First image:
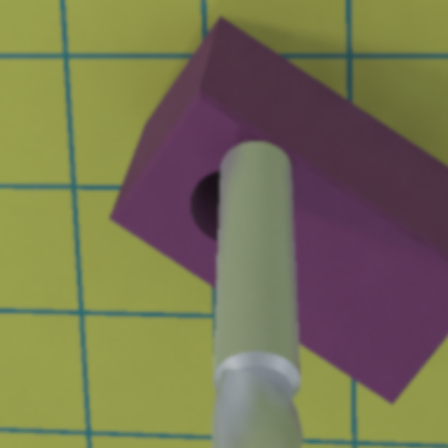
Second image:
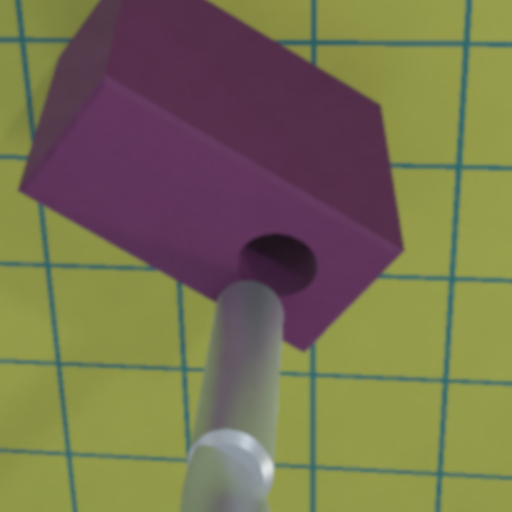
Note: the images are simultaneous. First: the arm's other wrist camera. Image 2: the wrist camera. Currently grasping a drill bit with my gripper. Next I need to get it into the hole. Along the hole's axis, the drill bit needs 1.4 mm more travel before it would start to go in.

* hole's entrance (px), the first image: (229, 206)
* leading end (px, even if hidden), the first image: (256, 164)
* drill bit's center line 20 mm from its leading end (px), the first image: (256, 261)
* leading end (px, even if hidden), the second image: (249, 309)
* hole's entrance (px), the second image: (277, 265)
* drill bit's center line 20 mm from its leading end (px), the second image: (240, 380)
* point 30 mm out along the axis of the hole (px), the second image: (279, 427)
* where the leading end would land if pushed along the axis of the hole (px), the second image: (249, 302)
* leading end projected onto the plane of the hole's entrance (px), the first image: (256, 160)

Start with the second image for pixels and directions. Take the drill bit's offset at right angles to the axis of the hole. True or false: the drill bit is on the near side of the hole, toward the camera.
False

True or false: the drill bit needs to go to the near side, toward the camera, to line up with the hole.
True

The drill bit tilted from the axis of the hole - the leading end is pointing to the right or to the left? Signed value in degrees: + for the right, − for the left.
3

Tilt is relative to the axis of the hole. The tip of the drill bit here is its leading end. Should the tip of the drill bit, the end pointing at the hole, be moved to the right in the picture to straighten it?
No

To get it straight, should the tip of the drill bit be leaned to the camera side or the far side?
Lean it 17° to the camera side.

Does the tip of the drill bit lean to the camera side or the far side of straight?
It leans to the far side, by 17°.

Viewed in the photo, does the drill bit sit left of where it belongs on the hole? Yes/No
Yes

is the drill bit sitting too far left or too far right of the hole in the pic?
too far left
